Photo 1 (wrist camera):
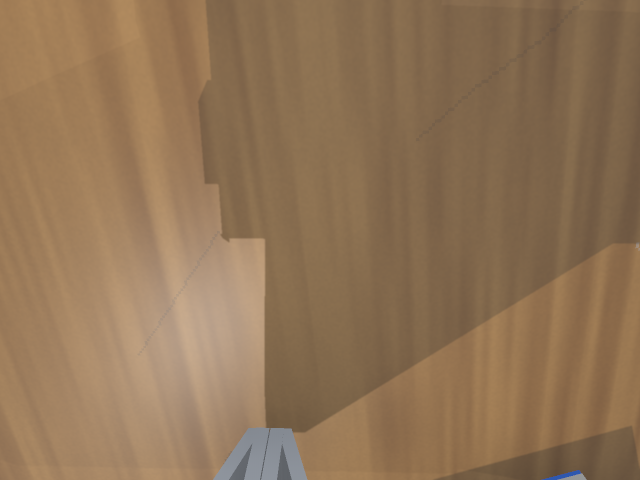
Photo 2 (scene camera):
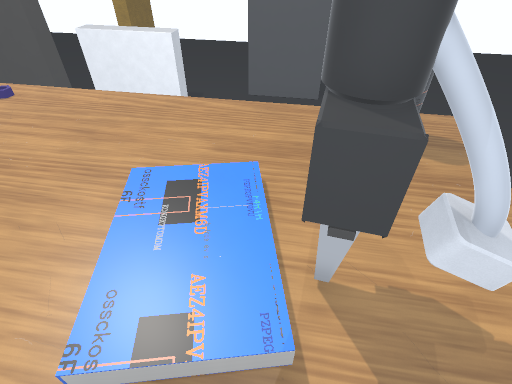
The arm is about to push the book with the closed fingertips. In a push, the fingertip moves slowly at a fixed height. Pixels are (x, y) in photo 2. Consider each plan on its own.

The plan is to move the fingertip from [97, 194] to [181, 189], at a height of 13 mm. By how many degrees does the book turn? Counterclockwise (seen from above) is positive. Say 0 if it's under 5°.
-22

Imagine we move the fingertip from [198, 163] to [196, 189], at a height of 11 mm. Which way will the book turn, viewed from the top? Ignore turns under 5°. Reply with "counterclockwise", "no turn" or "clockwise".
no turn

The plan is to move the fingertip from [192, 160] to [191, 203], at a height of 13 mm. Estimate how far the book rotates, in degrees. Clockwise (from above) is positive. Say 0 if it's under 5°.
0

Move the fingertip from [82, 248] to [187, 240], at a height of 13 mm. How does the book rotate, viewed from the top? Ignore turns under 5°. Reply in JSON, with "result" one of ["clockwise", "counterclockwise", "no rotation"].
{"result": "no rotation"}
